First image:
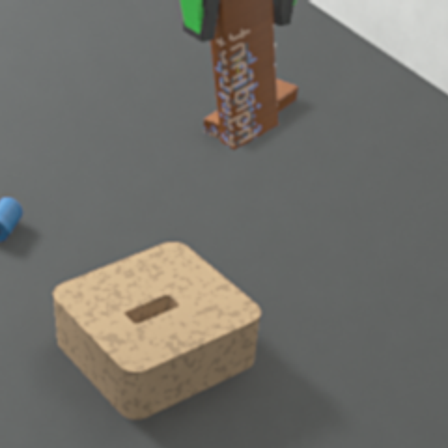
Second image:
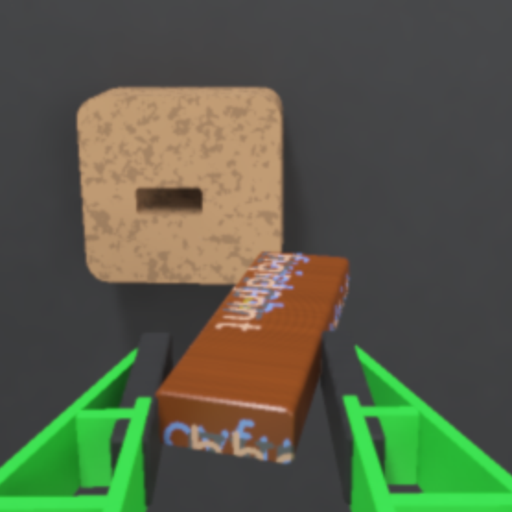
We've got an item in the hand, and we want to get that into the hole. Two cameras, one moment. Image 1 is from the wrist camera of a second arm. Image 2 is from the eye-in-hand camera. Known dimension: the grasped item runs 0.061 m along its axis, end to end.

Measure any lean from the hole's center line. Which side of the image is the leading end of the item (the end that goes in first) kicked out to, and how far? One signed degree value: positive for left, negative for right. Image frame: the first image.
-9°
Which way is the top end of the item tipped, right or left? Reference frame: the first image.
It's tipped left.
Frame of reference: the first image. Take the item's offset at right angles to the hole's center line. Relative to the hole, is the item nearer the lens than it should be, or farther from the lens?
Farther
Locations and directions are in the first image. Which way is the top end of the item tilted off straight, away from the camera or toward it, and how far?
Toward the camera, 6 degrees
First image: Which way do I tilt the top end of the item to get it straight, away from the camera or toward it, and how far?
Away from the camera, 6 degrees
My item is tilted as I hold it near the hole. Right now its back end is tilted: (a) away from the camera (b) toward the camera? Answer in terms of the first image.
b
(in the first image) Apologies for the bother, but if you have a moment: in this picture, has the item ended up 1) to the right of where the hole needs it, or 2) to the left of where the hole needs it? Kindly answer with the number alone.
1
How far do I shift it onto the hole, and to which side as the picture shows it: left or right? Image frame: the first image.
31 mm to the left
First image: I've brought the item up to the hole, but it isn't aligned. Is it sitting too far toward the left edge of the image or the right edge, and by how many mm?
The right edge, 31 mm
